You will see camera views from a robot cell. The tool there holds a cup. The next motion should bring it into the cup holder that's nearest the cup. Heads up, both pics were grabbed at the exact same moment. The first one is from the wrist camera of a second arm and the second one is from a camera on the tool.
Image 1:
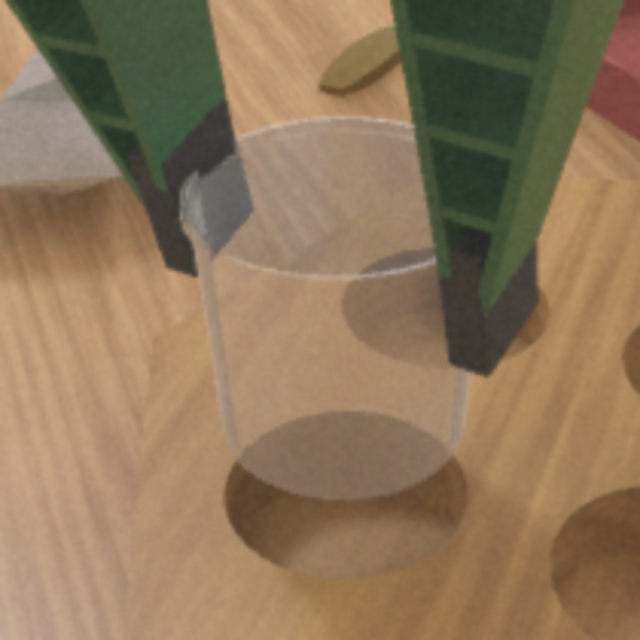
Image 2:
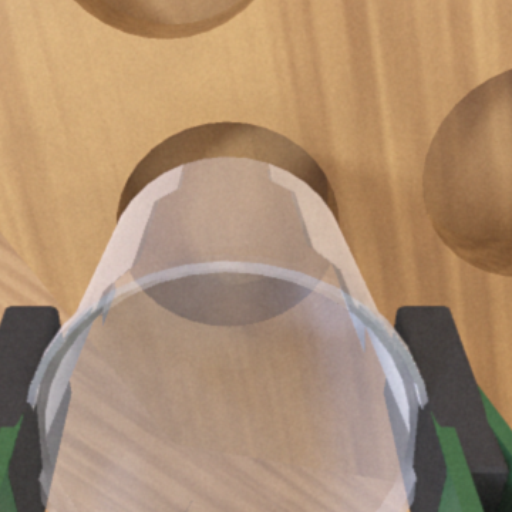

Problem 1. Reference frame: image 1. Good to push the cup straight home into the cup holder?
Yes. It's lined up and straight, so guide it straight in.
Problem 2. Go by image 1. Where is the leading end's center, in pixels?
(344, 416)
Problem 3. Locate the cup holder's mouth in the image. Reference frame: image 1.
(345, 489)
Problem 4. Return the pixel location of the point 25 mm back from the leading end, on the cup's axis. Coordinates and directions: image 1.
(342, 313)
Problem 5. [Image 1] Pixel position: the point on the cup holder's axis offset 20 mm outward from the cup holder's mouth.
(343, 416)
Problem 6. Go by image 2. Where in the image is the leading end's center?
(227, 269)
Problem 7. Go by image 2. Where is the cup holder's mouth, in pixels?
(227, 229)
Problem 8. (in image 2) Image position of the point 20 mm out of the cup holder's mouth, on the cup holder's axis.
(227, 270)
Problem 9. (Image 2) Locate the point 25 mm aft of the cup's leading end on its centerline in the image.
(227, 337)
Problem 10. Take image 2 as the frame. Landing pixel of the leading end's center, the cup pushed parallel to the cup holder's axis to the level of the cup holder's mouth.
(227, 228)
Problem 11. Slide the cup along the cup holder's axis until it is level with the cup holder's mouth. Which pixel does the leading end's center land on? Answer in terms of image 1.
(346, 489)
